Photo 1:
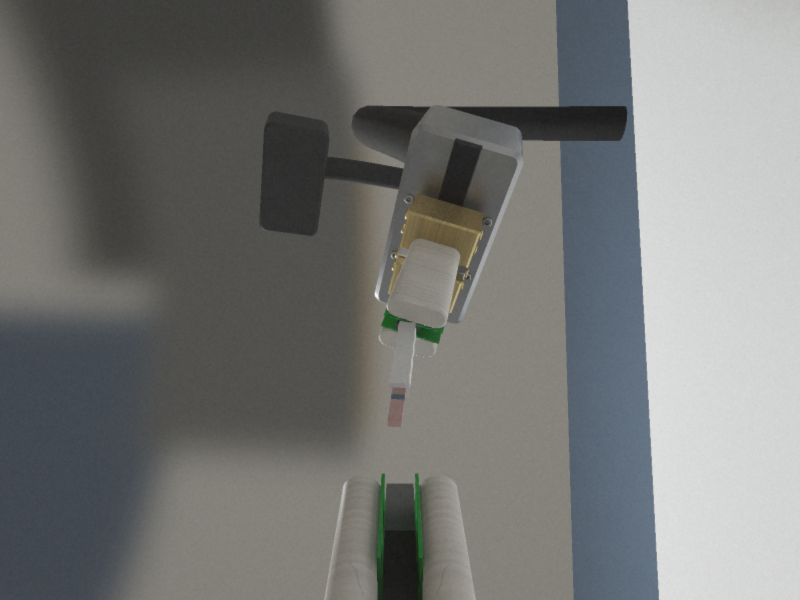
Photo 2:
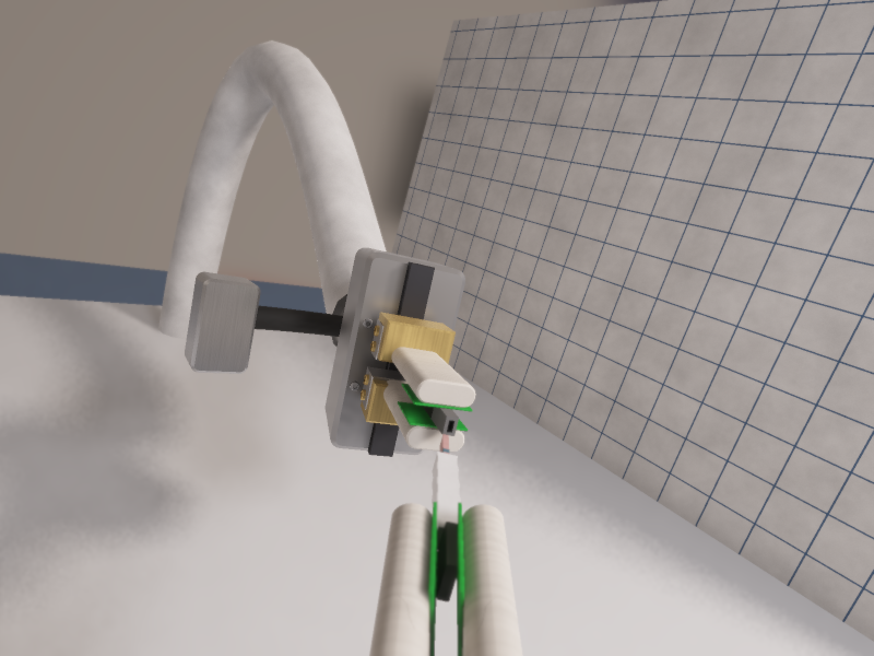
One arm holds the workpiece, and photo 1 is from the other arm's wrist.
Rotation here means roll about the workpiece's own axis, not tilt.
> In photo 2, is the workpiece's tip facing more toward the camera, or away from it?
Away

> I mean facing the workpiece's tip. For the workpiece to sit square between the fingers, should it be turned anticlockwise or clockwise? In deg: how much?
Clockwise, 14 degrees

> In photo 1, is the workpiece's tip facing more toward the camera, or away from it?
Toward

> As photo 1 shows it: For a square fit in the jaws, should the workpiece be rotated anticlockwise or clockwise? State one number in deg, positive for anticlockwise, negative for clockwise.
-14
